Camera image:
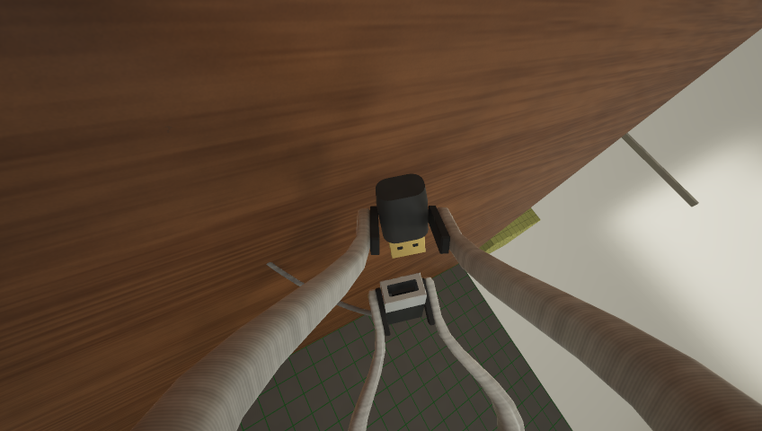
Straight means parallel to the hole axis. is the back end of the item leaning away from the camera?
yes

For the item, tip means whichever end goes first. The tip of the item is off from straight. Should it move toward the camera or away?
away

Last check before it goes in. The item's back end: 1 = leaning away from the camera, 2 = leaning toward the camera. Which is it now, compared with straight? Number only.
1

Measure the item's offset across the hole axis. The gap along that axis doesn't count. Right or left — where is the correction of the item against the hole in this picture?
Left

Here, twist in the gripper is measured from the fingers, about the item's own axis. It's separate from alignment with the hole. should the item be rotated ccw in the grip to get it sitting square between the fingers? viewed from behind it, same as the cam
no

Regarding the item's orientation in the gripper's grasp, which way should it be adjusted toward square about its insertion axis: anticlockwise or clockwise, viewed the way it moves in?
Clockwise

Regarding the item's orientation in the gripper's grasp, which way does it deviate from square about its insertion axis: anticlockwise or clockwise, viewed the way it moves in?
Anticlockwise

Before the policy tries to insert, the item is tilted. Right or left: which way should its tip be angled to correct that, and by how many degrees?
Left, 5 degrees

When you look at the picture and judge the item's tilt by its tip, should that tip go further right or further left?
The tip should go further left.

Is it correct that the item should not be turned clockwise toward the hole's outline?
Yes

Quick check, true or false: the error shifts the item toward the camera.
False

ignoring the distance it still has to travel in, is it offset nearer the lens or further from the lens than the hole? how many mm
further from the lens, 6 mm

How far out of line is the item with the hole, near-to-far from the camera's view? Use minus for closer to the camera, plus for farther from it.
+6 mm
